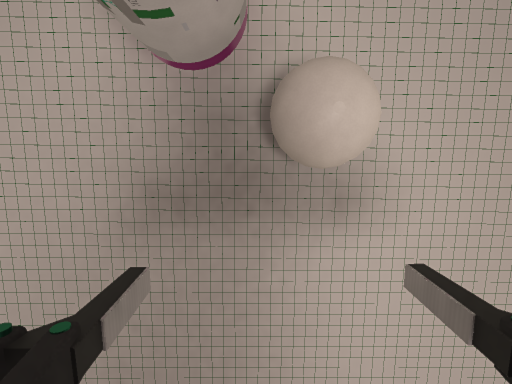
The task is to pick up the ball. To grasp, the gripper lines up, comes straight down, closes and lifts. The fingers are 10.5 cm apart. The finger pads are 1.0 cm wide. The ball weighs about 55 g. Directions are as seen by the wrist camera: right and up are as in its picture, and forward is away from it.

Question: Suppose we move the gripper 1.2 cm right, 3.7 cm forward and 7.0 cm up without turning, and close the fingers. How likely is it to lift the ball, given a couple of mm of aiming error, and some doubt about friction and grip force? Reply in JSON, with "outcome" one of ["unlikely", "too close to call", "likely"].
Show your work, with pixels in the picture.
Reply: Open fingertips: [197, 129] and [390, 128]
Their height above the table: 2.4 cm
Way in: clear.
The fingers overlap it by 3.2 cm from their tips.
Width at the pads: 5.4 cm
Once gripped, the pads press on it about 10° from head-on.
Weight: about 55 g
Center of mass: [323, 115], 0.7 cm horizontally from the middle of where it's gripped
The pads can hold that.
Answer: {"outcome": "likely"}
